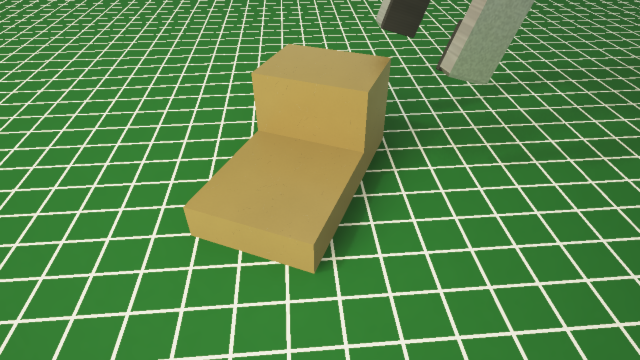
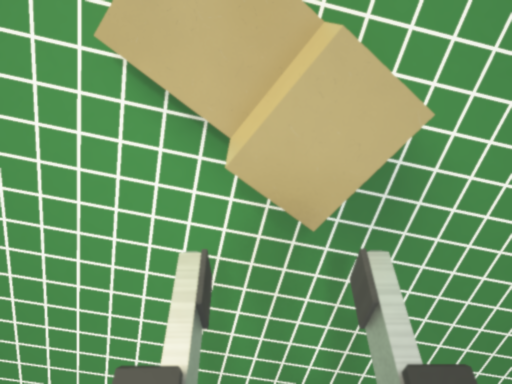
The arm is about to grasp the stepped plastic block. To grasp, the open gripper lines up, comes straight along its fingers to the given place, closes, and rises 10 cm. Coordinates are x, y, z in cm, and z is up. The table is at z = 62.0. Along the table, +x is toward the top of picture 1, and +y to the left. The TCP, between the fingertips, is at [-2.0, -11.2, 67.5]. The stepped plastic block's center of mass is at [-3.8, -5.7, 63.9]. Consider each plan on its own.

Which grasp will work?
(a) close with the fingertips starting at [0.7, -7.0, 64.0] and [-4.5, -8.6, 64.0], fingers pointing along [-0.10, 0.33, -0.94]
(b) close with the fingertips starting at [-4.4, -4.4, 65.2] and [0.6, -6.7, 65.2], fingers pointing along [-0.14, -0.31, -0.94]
(b)

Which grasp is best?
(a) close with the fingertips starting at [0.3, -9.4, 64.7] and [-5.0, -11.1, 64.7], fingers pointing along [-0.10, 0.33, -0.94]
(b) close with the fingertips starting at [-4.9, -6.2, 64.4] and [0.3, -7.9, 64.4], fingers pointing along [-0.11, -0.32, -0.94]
(b)

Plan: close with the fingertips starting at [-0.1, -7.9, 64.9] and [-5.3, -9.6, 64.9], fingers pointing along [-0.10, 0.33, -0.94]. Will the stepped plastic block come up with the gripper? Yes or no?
No
